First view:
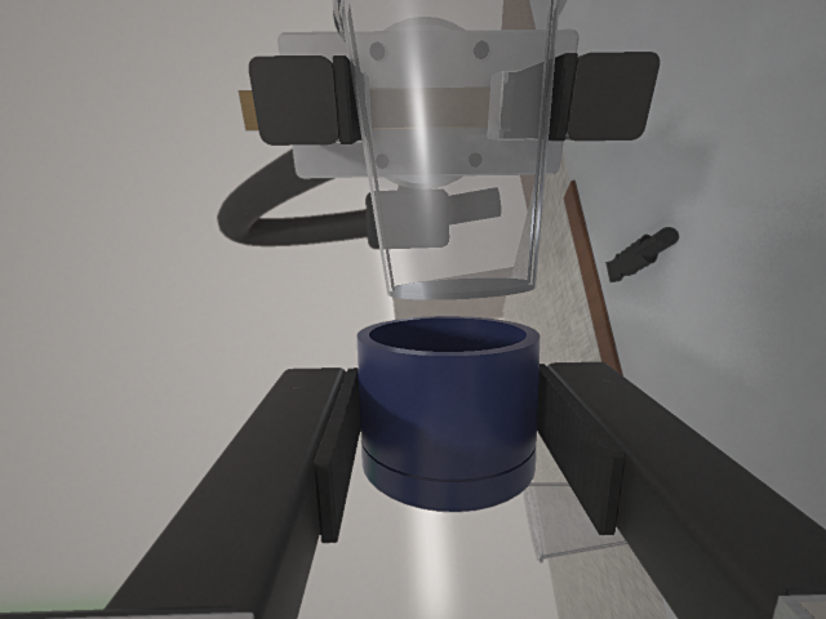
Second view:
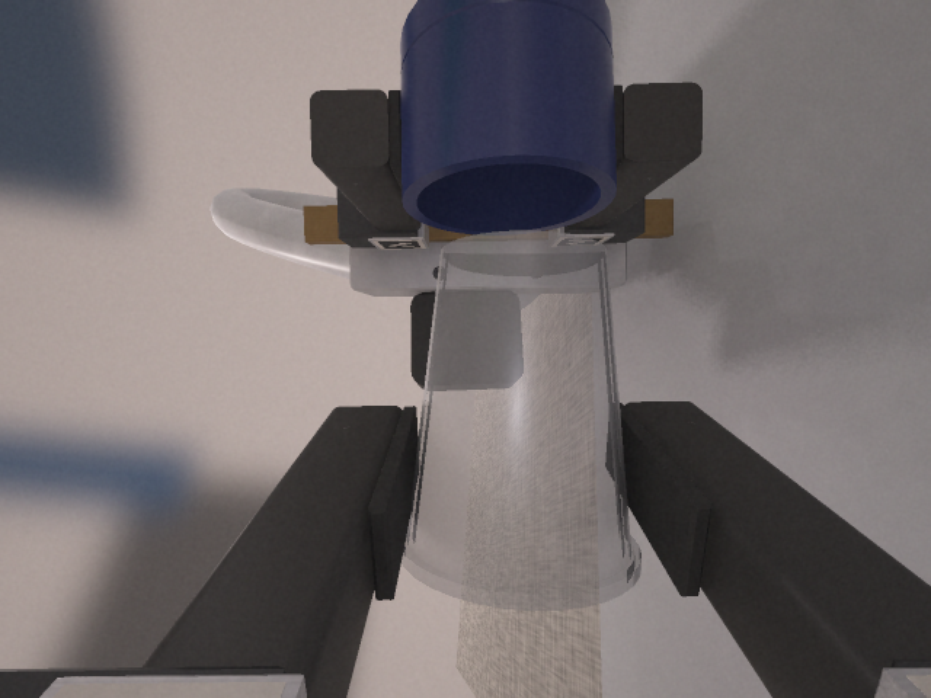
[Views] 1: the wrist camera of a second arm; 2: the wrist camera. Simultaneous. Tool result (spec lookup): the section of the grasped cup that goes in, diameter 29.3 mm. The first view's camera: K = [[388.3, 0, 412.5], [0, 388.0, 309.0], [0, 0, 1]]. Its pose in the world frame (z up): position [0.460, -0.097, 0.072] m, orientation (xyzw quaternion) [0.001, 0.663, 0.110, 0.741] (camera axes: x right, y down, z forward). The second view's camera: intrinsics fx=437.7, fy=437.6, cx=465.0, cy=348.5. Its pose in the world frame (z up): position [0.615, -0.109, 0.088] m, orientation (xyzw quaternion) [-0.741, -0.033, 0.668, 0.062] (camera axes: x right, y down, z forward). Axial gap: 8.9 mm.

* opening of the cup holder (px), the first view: (446, 331)
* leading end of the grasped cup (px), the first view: (459, 289)
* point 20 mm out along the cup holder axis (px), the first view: (446, 233)
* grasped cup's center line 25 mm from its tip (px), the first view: (454, 159)
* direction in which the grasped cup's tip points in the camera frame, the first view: [0.06, 0.99, 0.16]
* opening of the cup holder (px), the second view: (506, 204)
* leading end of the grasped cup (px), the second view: (521, 255)
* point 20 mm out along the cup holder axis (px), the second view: (509, 316)
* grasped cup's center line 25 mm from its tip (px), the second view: (518, 394)
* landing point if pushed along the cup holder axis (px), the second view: (520, 206)
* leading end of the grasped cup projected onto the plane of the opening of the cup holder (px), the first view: (459, 332)
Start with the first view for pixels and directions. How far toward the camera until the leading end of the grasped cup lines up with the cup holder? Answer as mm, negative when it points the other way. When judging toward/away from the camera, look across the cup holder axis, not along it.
-0.9
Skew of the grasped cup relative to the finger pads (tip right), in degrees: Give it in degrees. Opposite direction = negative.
+2
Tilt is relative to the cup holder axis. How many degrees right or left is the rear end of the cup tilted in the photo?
2° left.
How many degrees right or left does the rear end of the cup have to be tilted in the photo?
2° right.
